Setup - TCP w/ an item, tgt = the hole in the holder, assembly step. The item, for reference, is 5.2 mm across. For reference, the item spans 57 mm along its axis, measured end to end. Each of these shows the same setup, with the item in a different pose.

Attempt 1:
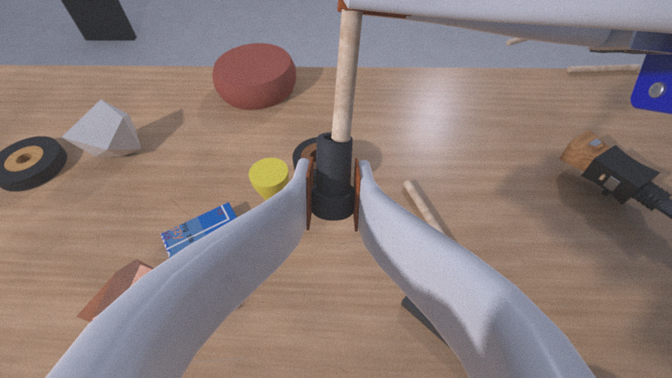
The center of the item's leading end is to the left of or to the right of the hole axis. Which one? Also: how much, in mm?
right, 1.7 mm
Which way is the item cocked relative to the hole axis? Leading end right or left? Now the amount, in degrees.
left, 3.1 deg
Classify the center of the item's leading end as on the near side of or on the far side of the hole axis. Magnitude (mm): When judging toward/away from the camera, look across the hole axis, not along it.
near side, 4.1 mm
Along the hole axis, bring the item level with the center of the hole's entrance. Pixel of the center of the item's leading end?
(340, 141)

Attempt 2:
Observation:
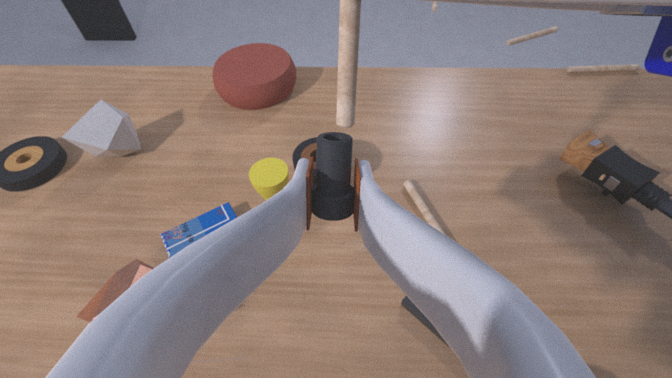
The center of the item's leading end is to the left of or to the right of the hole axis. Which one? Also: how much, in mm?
right, 2.9 mm
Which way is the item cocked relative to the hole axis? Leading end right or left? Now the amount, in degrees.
0.0 deg
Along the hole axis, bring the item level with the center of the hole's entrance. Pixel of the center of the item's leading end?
(344, 137)

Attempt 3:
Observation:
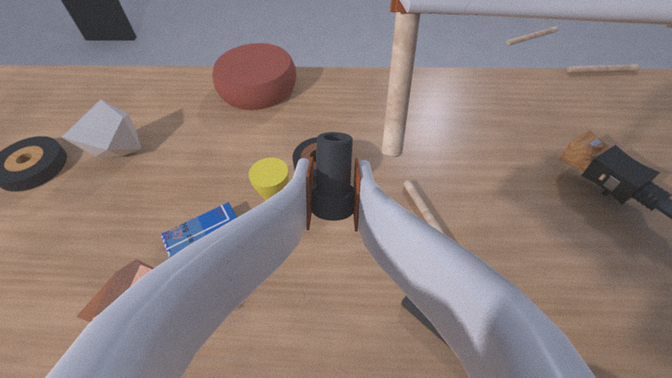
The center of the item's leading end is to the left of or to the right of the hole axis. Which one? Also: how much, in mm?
right, 15.5 mm
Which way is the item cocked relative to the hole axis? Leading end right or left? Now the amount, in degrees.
left, 0.8 deg
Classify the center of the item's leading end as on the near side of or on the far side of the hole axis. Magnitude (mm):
near side, 12.5 mm
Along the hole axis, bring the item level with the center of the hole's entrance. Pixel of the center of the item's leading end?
(391, 155)

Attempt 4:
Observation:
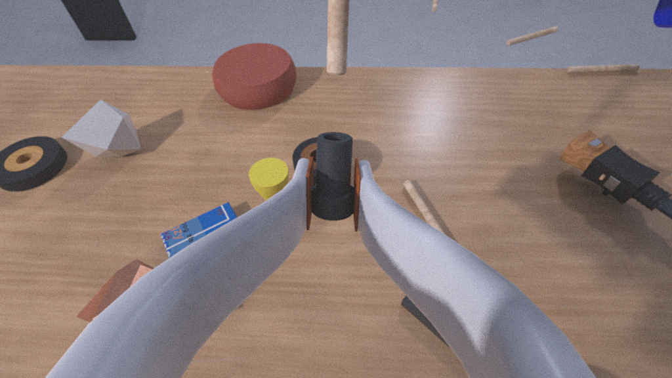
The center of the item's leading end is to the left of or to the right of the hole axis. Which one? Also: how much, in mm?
0.0 mm
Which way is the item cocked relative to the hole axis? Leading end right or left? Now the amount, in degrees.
0.0 deg
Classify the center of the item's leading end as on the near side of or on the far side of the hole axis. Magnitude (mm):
0.0 mm
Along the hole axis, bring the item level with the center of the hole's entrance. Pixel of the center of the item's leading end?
(334, 136)

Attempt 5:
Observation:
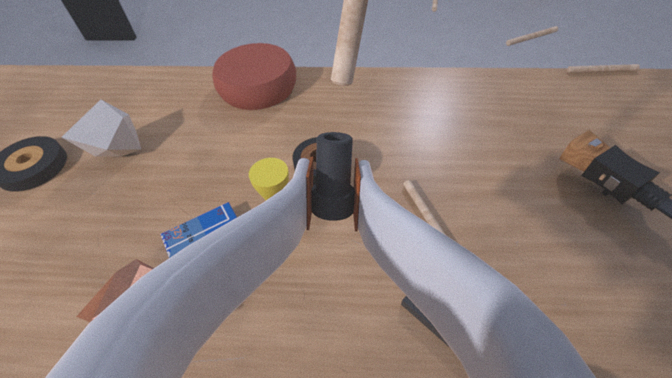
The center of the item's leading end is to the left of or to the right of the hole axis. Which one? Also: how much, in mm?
right, 1.2 mm
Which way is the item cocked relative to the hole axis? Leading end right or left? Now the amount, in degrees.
left, 8.3 deg
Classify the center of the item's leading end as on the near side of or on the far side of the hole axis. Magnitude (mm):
near side, 12.0 mm
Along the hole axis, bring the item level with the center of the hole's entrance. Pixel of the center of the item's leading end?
(338, 151)

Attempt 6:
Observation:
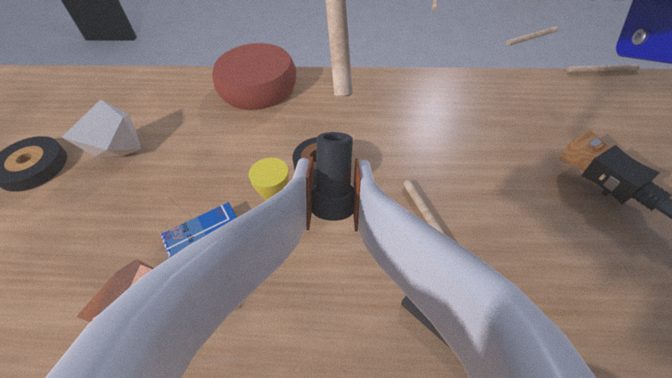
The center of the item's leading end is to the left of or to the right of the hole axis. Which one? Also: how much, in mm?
right, 2.1 mm
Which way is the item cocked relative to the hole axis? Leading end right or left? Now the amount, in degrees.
right, 7.2 deg
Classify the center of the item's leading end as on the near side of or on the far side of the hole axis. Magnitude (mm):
far side, 3.8 mm
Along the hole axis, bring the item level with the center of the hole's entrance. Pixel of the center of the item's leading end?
(342, 133)

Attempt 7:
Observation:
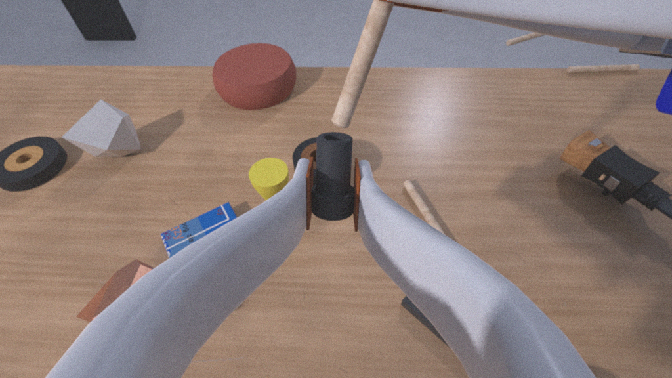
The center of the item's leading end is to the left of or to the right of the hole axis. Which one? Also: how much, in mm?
right, 1.3 mm
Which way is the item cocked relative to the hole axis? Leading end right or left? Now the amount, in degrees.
left, 17.7 deg
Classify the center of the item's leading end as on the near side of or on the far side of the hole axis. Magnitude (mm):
near side, 0.4 mm
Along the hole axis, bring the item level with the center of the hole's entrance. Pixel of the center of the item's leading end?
(339, 137)

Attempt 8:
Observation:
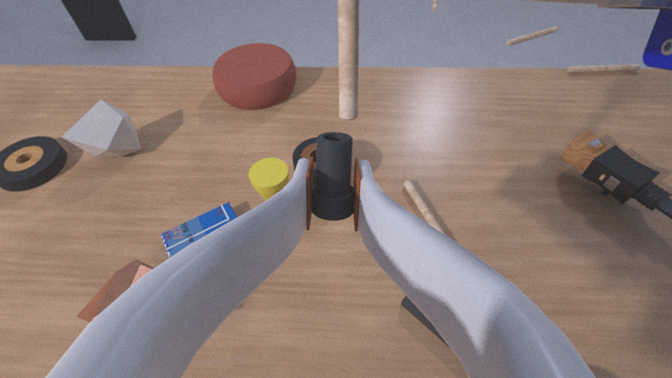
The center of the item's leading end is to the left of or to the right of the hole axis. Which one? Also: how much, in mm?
right, 3.7 mm
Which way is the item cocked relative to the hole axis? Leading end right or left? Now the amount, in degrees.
right, 2.6 deg
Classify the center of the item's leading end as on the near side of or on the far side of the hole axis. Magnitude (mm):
far side, 0.3 mm
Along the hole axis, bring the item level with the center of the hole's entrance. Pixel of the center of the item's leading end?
(347, 137)
